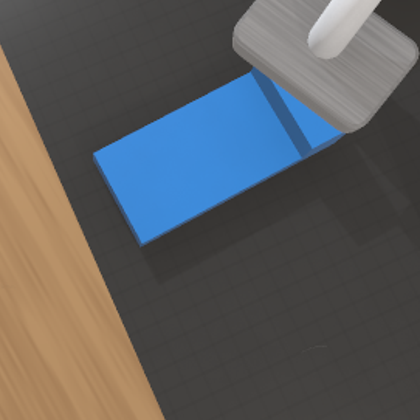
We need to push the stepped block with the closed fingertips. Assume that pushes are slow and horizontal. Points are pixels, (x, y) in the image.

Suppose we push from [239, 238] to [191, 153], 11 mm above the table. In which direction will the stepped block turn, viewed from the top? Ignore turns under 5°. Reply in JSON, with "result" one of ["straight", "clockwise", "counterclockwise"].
{"result": "clockwise"}
